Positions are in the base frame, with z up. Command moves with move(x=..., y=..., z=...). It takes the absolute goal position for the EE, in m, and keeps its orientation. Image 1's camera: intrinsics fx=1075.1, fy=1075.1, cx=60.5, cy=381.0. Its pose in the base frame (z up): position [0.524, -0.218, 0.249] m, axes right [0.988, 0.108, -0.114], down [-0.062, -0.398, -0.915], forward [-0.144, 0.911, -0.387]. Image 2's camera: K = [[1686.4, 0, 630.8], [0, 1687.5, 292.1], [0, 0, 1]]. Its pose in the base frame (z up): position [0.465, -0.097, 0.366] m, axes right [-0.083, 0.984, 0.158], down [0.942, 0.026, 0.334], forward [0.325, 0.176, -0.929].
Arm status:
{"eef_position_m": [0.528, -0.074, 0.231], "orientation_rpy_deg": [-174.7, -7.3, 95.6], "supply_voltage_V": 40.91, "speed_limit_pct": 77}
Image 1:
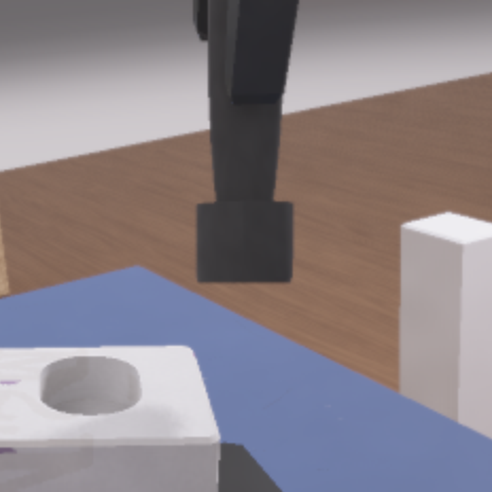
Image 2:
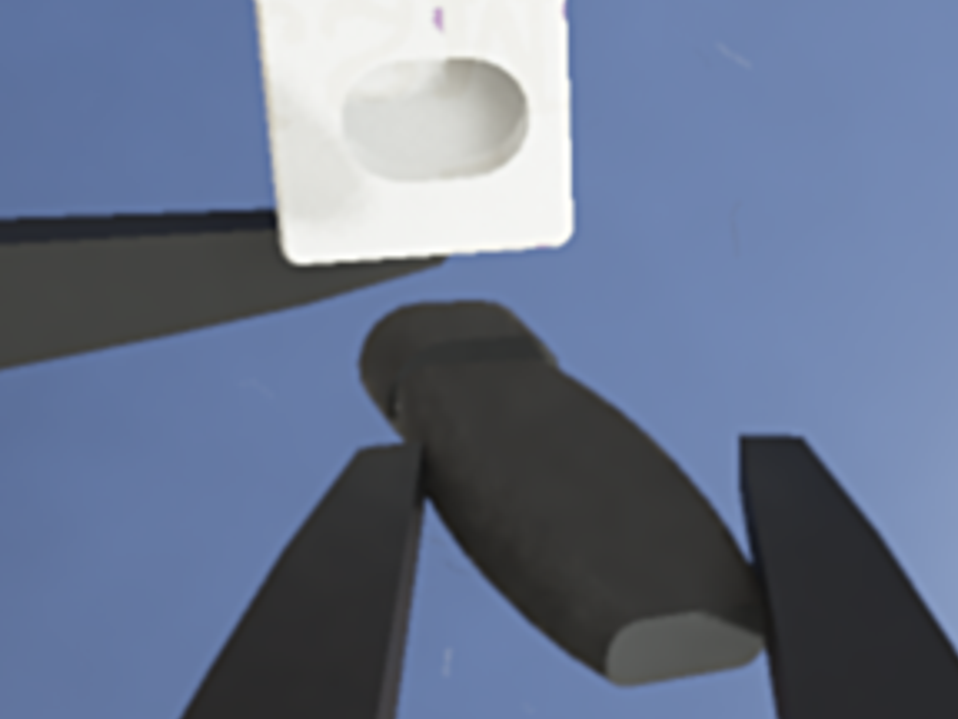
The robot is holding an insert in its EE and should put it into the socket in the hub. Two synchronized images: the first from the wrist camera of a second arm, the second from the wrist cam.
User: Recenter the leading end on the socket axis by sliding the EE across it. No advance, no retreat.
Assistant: move(x=0.508, y=-0.075, z=0.233)

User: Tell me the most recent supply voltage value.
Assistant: 40.91 V
